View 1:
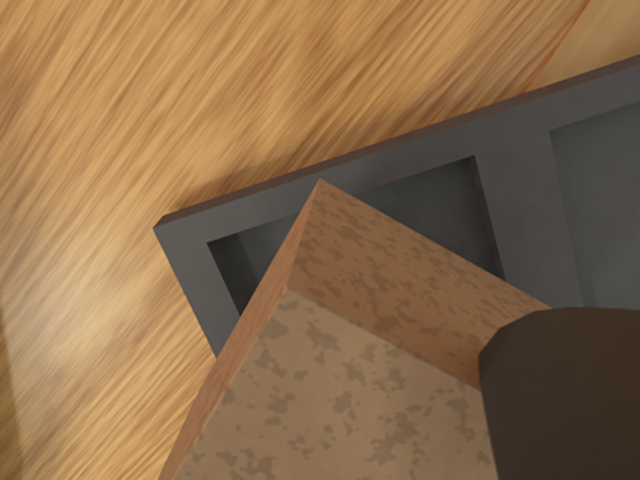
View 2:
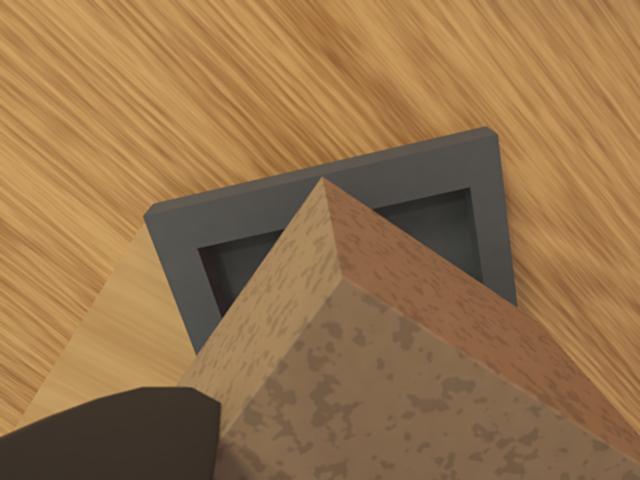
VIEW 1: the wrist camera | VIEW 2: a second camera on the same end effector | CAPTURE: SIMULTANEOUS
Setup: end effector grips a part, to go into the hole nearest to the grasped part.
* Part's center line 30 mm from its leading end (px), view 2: (372, 446)
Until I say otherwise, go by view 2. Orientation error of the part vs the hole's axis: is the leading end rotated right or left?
Left
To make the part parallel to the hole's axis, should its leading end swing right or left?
Right
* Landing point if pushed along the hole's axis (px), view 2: (351, 326)
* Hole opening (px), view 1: (377, 317)
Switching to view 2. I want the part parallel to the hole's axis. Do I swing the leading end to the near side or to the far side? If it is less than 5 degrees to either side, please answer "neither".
neither
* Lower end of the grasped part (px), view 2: (355, 355)
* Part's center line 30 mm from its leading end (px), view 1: (373, 446)
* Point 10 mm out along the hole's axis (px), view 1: (380, 339)
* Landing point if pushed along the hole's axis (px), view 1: (367, 324)
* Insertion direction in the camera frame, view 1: [0.01, -0.37, 0.93]
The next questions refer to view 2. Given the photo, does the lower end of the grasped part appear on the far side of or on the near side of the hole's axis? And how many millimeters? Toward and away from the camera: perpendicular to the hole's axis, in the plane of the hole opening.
Near side, 2.7 mm
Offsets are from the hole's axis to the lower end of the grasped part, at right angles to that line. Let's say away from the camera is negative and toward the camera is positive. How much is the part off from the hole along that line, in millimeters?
+2.7 mm
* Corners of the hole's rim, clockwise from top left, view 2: (197, 248), (470, 187), (501, 410), (269, 454)
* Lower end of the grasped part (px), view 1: (371, 353)
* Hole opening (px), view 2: (359, 335)
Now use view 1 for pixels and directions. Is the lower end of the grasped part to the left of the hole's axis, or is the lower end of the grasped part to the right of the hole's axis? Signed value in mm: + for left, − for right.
+2.6
